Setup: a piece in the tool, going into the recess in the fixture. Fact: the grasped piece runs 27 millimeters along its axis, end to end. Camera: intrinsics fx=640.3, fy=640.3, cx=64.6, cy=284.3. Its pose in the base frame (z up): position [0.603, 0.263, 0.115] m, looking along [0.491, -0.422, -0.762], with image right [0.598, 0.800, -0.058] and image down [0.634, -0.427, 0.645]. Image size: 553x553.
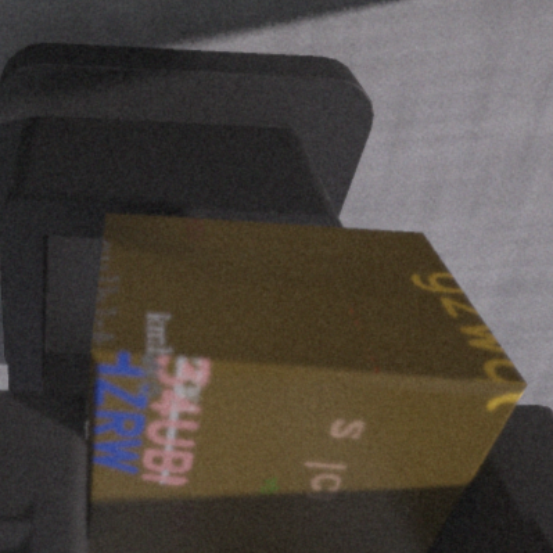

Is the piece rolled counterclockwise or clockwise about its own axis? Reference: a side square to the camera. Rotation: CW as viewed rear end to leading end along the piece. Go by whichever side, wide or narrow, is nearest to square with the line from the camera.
Clockwise
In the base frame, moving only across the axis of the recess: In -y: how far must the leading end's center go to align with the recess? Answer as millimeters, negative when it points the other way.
15.5
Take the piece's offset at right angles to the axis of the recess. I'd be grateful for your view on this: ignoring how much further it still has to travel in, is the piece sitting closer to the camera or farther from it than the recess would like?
closer
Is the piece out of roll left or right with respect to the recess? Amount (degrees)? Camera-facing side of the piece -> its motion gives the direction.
Left, 1 degree
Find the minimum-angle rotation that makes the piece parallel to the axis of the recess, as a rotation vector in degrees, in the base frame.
[1, 6, 0]
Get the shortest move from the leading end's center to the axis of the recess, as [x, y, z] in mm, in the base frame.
[5.4, -15.5, 0.0]
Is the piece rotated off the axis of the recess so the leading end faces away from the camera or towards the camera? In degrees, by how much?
Away, 5 degrees
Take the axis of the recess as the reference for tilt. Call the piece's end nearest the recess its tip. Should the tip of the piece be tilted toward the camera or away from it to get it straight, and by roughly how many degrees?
Toward the camera, 5°
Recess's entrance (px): (153, 332)
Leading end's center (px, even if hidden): (234, 337)
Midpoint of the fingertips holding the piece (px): (249, 442)
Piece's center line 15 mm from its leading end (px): (249, 418)
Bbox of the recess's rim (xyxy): [41, 235, 295, 410]
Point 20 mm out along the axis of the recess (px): (160, 429)
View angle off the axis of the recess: 45 degrees
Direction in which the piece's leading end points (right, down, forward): [0.10, -0.57, 0.81]
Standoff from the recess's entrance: 14.3 mm
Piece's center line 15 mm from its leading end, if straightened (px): (253, 426)
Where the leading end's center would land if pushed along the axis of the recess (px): (221, 271)
